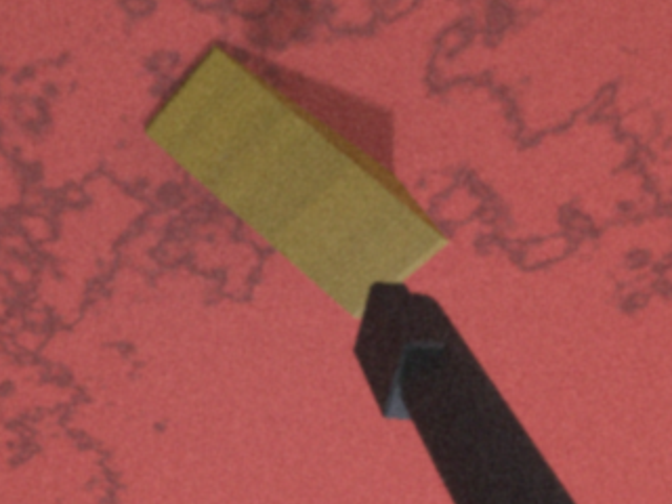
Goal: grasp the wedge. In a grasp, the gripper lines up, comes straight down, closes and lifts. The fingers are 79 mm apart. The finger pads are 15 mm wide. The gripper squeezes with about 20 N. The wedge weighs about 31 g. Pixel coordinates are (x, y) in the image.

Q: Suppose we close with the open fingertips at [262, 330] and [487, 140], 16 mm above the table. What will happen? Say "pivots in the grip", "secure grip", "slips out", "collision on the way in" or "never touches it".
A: secure grip
